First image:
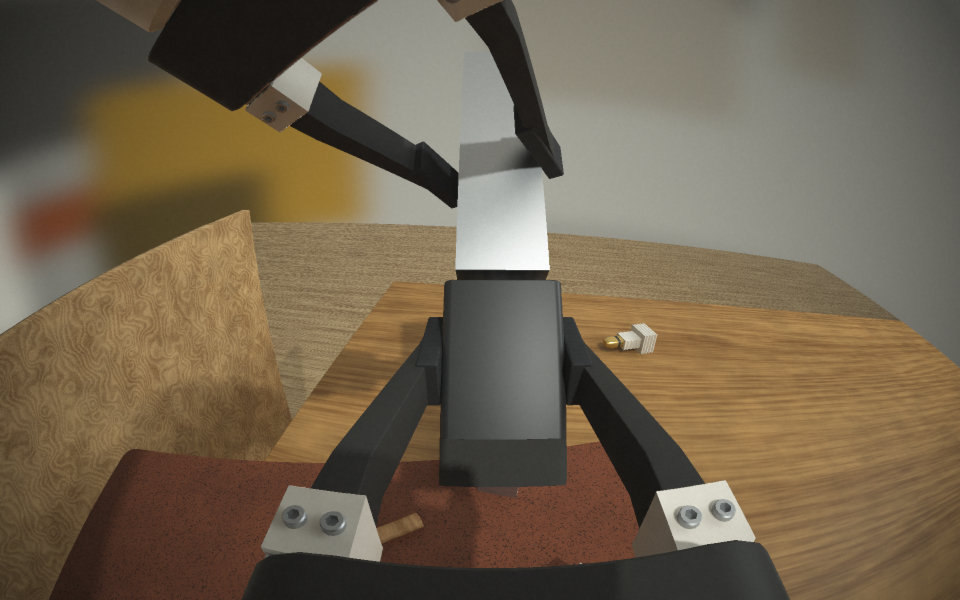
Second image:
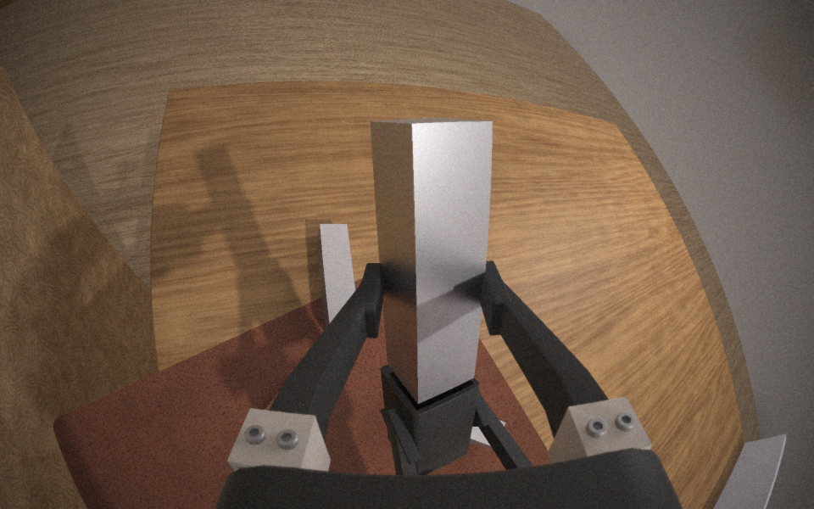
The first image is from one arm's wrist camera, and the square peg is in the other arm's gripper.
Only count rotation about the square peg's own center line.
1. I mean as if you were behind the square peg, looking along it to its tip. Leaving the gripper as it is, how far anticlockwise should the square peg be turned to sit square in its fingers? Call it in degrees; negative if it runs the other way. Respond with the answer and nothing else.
-30
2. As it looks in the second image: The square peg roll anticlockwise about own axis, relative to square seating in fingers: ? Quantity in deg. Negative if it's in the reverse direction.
30
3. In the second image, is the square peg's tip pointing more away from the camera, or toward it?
Away
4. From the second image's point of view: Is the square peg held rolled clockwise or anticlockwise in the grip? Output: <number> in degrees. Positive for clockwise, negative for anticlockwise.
-30
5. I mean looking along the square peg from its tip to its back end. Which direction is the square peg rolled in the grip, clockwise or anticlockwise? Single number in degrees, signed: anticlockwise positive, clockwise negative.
-30
